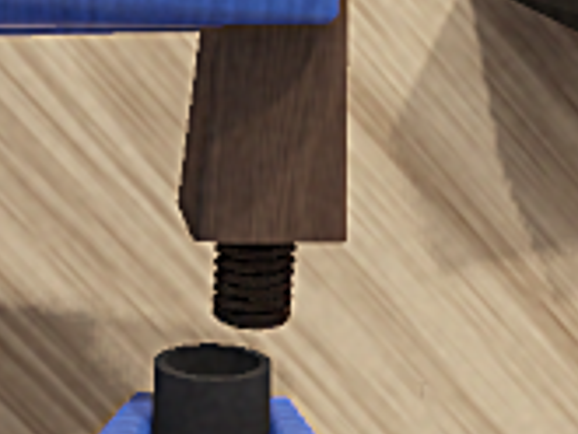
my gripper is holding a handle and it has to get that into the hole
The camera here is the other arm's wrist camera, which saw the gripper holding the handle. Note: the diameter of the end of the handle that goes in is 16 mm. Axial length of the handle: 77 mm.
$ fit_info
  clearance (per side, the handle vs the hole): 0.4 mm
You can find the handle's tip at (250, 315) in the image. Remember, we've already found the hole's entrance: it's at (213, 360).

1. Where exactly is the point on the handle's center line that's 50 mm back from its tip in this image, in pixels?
(269, 55)
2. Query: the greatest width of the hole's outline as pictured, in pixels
96 px
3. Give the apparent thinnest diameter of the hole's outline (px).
30 px
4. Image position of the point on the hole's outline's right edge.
(261, 362)
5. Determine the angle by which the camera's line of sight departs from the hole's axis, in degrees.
72 degrees
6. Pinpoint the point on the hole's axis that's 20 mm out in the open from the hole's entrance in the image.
(217, 249)
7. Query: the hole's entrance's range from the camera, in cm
15.6 cm
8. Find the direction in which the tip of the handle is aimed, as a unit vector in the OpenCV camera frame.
[-0.08, 0.95, 0.31]
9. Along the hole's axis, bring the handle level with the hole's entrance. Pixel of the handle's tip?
(250, 333)
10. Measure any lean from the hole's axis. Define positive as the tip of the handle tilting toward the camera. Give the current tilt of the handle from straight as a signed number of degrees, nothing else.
-6
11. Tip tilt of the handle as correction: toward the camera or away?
As correction, the tip should be tilted 6° toward the camera.
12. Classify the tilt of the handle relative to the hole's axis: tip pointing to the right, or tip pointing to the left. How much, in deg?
left, 1 degree
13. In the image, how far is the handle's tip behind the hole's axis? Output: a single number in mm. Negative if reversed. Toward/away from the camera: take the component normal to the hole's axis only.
18.3
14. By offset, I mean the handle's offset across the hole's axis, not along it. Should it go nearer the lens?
Yes
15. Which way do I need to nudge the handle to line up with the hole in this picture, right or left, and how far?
Left, 6.6 mm
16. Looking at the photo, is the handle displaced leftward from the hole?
No
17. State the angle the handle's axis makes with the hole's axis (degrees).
6 degrees
